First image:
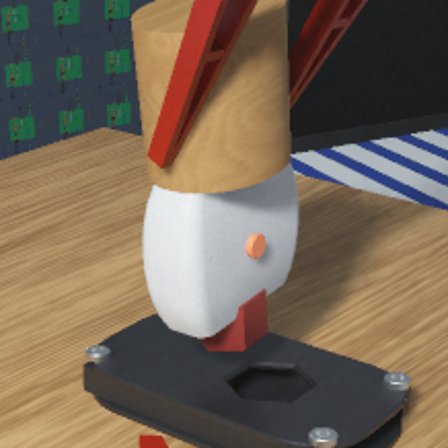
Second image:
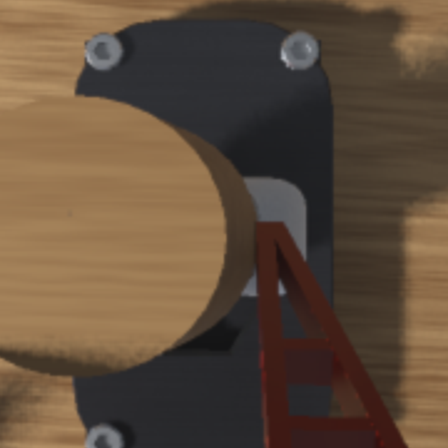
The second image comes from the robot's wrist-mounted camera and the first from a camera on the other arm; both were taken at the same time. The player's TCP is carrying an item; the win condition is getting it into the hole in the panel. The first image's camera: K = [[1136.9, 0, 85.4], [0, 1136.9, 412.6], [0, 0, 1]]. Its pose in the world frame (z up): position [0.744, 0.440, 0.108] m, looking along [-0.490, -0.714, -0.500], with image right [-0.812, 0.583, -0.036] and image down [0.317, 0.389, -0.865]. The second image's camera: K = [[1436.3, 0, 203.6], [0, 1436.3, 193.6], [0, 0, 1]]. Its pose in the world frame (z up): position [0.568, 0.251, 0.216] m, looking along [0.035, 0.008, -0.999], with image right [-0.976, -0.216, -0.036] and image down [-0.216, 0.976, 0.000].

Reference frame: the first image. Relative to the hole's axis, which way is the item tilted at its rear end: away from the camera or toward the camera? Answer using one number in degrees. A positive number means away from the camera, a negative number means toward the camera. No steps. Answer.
-4
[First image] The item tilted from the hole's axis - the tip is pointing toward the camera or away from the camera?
away
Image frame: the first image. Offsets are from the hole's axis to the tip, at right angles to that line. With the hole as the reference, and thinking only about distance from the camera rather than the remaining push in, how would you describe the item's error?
Further from the camera than the target
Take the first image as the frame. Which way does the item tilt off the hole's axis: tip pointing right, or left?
right
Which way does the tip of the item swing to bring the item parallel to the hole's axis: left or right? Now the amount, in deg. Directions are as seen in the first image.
left, 5 degrees
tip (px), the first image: (229, 334)
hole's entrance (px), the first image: (269, 380)
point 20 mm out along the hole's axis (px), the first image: (273, 304)
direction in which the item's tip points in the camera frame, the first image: [0.13, 0.83, 0.55]
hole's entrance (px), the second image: (198, 296)
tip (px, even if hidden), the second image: (184, 234)
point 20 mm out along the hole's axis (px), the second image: (193, 306)
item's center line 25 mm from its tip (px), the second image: (157, 235)
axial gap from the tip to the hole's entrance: 9.8 mm
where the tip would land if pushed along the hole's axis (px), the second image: (187, 233)
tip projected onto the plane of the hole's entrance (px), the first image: (228, 370)
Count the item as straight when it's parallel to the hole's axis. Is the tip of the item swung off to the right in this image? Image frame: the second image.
Yes.
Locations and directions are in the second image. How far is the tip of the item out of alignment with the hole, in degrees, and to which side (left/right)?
6 degrees, right
